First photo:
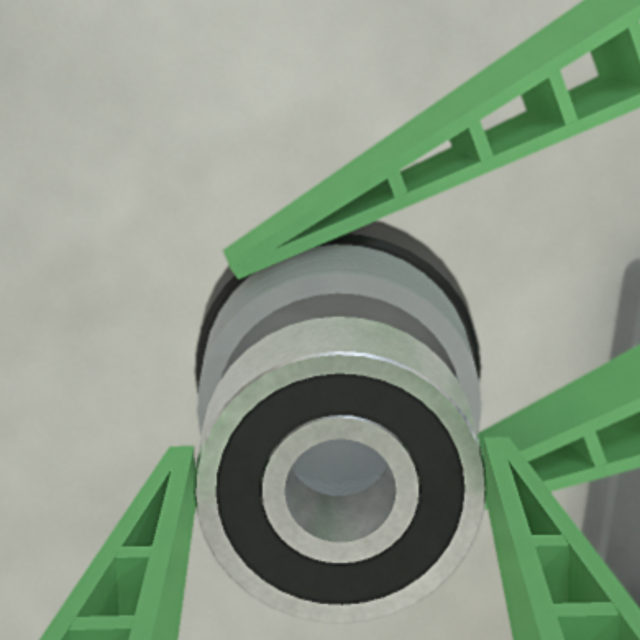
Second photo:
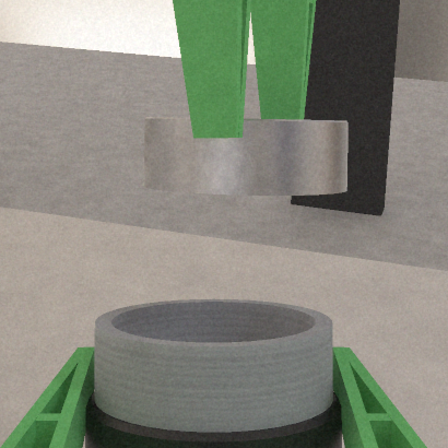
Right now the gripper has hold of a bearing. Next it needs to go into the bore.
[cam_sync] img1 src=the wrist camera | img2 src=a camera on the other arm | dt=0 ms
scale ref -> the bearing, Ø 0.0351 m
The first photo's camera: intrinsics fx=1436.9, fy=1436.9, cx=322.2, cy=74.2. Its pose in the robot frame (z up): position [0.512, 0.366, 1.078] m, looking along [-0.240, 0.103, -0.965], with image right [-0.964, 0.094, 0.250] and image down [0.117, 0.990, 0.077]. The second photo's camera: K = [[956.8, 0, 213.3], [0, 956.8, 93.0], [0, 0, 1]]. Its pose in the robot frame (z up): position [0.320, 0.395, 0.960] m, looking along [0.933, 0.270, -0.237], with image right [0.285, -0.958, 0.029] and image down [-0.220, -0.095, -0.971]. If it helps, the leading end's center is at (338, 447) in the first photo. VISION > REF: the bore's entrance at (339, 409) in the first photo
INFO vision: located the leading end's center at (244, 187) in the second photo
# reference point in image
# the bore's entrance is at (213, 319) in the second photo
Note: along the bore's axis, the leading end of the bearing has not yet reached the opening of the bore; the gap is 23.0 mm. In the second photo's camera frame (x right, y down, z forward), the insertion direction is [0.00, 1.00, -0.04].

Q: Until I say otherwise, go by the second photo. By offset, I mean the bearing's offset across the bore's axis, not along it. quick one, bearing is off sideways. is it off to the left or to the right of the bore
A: to the right
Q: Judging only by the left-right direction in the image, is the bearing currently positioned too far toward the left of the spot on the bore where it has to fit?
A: No
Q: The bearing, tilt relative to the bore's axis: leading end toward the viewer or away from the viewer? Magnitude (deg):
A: 1° away
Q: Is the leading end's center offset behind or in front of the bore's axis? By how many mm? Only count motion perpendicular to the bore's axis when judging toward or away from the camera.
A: 1.5 mm in front
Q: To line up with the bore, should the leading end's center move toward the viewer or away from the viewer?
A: away
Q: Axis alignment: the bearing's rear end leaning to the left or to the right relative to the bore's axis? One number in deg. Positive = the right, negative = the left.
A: 1
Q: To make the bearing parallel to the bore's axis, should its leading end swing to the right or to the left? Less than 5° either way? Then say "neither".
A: neither
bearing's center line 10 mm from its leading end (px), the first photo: (340, 483)
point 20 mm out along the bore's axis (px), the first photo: (341, 476)
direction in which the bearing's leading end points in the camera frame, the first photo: [-0.01, -0.19, 0.98]
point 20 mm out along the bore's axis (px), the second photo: (213, 204)
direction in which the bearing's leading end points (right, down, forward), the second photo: [-0.02, 1.00, -0.03]
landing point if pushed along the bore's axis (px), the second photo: (244, 321)
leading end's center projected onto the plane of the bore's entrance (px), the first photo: (336, 373)
